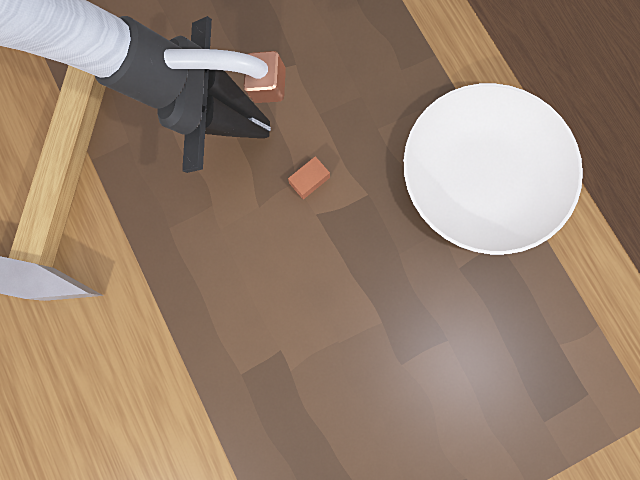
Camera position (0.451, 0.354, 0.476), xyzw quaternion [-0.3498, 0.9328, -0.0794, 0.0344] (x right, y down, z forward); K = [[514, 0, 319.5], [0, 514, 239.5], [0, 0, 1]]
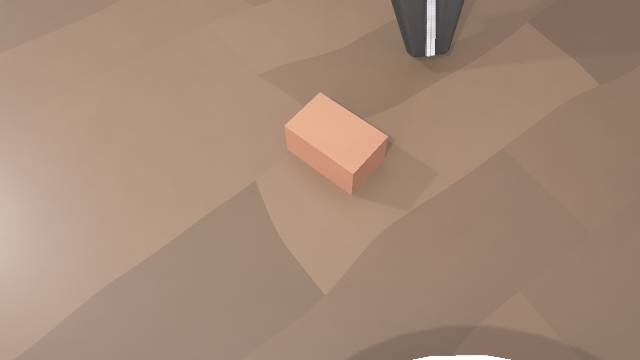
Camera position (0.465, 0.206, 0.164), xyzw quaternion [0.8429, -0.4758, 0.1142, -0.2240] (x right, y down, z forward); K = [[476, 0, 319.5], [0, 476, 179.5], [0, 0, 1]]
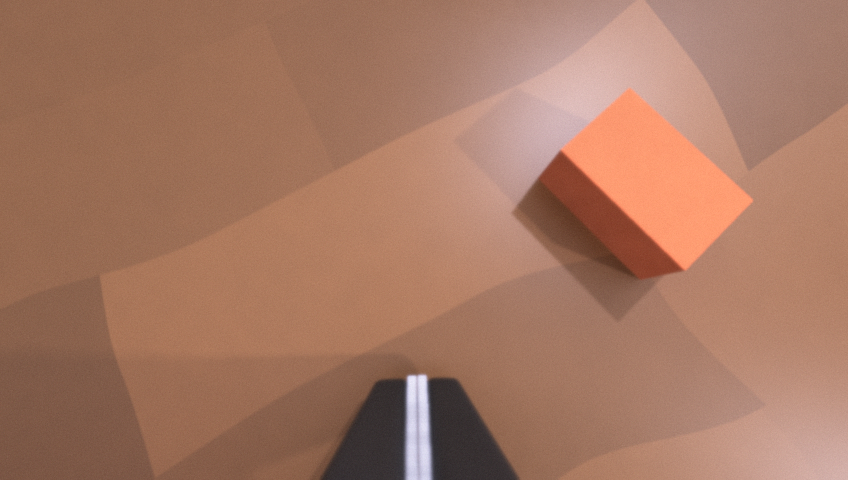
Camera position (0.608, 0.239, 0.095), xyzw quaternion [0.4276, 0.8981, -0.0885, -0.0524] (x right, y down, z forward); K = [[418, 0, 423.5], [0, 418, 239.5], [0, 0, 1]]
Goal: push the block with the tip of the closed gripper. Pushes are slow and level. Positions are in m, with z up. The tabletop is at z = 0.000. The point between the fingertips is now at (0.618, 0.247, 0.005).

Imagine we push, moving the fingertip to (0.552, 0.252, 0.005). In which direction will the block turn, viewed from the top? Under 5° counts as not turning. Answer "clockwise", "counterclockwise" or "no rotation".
clockwise

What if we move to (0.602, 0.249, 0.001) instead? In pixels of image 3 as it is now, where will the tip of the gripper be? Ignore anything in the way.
(468, 333)

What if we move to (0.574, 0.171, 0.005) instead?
(288, 39)
